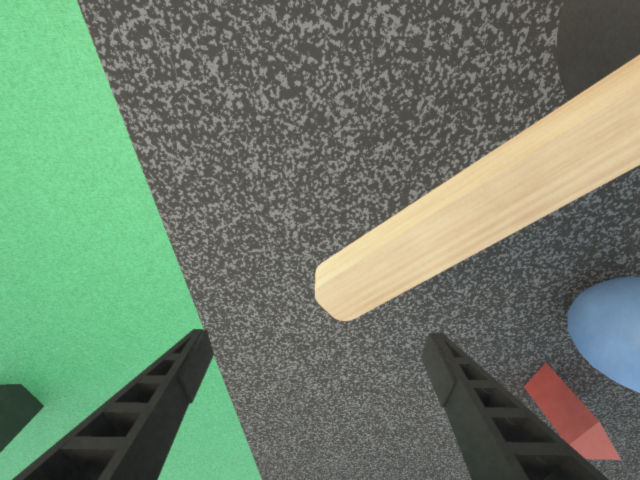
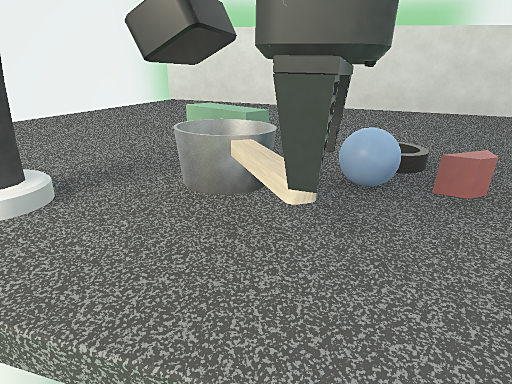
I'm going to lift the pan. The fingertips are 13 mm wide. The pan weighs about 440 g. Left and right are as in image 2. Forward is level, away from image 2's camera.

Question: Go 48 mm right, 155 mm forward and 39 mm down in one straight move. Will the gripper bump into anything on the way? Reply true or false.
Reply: true
